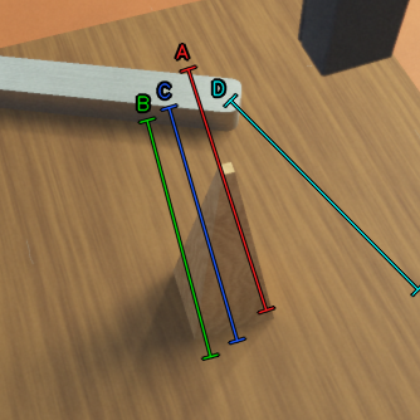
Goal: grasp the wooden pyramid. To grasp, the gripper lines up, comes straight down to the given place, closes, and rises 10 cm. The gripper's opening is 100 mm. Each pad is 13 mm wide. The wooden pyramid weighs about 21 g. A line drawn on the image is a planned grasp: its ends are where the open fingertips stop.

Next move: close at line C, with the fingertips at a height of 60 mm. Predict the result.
It's held firmly, and lifts cleanly.
